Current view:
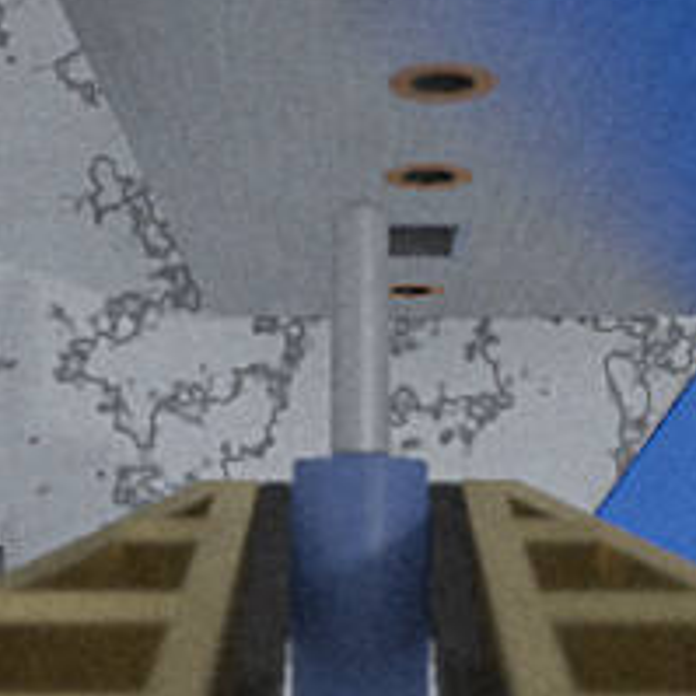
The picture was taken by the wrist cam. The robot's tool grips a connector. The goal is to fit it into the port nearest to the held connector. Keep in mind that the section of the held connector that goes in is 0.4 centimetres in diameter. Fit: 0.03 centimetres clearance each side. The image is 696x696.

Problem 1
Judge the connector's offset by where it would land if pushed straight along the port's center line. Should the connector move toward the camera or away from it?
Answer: toward
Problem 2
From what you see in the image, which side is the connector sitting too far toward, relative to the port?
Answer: The left
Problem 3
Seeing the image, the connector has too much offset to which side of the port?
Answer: The left
